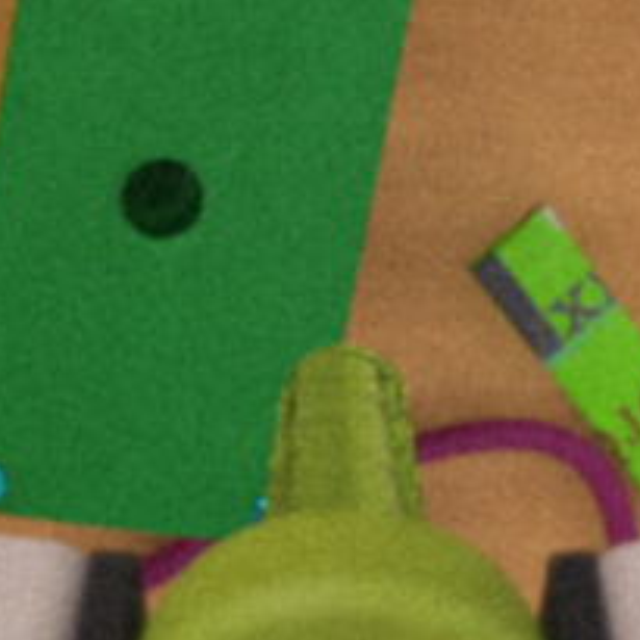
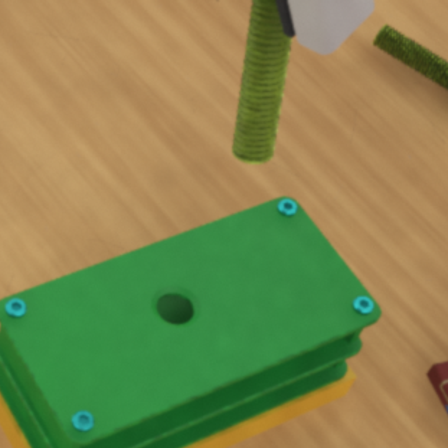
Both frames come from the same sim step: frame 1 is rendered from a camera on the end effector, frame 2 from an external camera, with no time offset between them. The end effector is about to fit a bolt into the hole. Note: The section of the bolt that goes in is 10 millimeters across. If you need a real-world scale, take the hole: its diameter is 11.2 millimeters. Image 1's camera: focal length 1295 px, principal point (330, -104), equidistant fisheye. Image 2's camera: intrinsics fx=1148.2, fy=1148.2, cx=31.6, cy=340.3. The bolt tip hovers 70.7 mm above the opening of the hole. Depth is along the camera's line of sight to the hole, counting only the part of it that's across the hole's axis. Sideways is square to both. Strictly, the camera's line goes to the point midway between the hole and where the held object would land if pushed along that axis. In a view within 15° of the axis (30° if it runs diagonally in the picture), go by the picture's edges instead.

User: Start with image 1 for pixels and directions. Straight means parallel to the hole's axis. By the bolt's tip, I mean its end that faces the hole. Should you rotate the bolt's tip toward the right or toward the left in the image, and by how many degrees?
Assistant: Toward the left, 10.5°
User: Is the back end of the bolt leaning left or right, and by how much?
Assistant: Left, 10.5°
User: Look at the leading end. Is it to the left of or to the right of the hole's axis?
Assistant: right
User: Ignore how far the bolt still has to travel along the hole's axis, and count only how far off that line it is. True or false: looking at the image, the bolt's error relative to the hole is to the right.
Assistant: True
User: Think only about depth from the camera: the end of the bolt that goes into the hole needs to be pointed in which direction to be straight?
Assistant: Toward the camera
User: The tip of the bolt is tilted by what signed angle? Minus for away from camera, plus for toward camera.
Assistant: -10.4°
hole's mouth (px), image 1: (163, 201)
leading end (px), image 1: (343, 400)
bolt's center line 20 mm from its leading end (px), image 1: (343, 494)
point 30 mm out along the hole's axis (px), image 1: (193, 265)
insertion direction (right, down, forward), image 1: [-0.23, 0.00, 0.97]
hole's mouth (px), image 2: (176, 306)
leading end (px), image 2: (252, 153)
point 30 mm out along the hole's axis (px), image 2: (197, 242)
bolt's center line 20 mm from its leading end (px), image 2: (263, 78)
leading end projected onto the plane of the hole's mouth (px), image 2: (191, 321)
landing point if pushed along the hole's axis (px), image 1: (212, 199)
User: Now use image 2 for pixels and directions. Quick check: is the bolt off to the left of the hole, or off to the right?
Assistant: It's off to the right.
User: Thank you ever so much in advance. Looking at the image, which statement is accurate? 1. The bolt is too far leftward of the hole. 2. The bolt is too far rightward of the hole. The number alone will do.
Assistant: 2
